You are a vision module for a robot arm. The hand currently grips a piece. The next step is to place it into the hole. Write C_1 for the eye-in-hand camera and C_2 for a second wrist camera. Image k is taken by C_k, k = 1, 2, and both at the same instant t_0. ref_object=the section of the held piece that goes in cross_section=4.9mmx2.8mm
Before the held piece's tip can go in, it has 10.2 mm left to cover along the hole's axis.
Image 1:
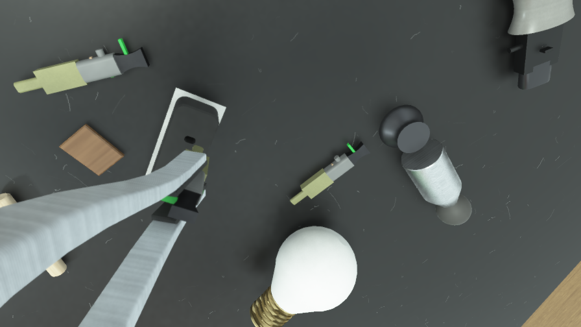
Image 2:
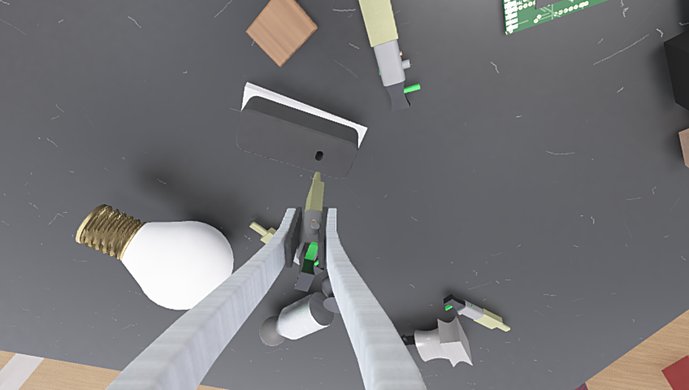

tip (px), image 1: (198, 148)
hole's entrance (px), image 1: (190, 140)
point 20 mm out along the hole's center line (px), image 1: (188, 157)
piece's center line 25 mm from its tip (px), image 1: (193, 170)
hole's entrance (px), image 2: (319, 155)
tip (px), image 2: (317, 176)
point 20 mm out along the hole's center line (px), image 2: (314, 182)
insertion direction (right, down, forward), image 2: [0.05, -0.65, 0.76]
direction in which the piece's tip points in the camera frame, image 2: [0.00, -0.60, 0.80]
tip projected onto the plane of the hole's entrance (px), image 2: (319, 162)
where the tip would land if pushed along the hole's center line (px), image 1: (198, 140)

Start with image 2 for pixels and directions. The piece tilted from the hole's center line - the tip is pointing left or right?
left

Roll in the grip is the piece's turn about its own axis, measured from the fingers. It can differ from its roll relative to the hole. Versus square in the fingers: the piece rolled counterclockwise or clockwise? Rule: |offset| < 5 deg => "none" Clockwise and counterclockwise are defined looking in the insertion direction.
clockwise

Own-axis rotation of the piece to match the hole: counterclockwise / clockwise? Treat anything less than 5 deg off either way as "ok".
ok

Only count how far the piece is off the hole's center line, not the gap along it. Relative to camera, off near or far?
Far

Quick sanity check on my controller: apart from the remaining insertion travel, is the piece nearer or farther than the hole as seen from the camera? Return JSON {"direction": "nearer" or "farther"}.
{"direction": "farther"}
